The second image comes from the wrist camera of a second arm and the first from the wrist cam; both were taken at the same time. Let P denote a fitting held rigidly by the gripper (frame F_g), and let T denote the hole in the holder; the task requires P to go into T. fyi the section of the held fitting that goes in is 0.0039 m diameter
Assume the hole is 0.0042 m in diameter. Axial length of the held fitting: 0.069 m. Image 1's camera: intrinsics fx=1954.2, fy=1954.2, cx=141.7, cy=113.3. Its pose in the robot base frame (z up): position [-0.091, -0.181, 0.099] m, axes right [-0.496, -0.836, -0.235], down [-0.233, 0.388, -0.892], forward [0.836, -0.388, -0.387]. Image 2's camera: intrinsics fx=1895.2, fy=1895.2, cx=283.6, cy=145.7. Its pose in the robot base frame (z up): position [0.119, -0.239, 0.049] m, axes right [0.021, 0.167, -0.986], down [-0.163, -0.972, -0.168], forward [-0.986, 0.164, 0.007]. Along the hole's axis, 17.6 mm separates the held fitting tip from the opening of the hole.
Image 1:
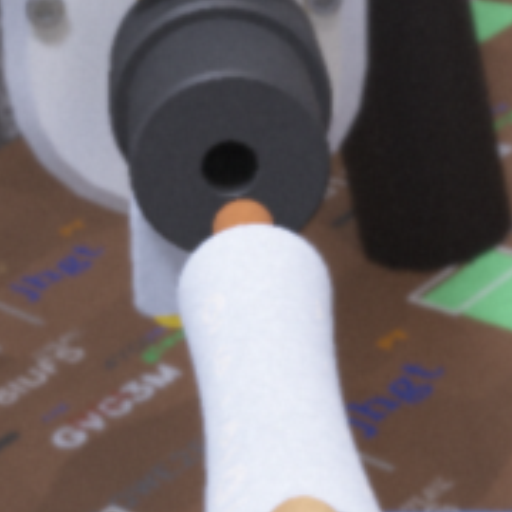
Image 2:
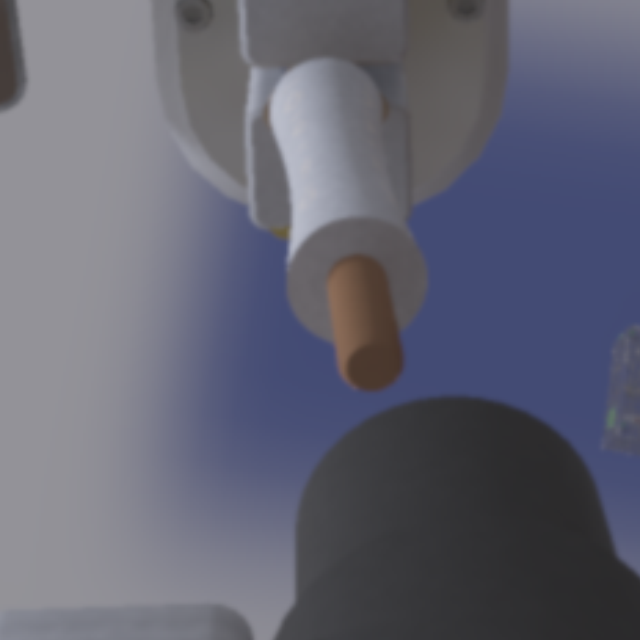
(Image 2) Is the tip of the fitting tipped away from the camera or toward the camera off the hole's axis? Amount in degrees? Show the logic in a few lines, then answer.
Tip at x=372, y=368
50 mm back along its center line: x=323, y=94
If it were straight, that would be at x=347, y=94
The difference has a component of 3.4 px toward the camera
At about 11.52 px/mm, that's 3.4 / 11.52 = 0.3 mm
Its tail end leans asin(0.3 / 50) = 0° that way
So: 0°
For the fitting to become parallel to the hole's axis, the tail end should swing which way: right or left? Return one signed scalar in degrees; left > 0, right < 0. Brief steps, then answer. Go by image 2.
Tip at x=372, y=368
50 mm back along its center line: x=323, y=94
If it were straight, that would be at x=347, y=94
The difference has a component of 24.0 px left
At about 12.14 px/mm, that's 24.0 / 12.14 = 2.0 mm
Its tail end leans asin(2.0 / 50) = 2° that way, so its tip points right
So: -2
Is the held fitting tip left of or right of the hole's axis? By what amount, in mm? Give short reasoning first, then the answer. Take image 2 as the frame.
Tip at x=372, y=368, hole at x=448, y=529
Gap along the axis ≈ 17.6 mm
Pushed straight in, it lands at x=387, y=530
Its miss has a component of 60.7 px left
Scale that way ≈ 20.47 px/mm
Offset = 60.7 / 20.47 = 3.0 mm
So: 3.0 mm left
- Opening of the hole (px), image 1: x=230, y=168
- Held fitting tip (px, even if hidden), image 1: x=242, y=224
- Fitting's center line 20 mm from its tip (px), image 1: x=263, y=352
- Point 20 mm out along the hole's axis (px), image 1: x=247, y=281
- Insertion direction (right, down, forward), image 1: [-0.01, -0.34, 0.94]
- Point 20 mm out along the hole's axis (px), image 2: x=421, y=348
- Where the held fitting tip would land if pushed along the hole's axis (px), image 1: x=228, y=130
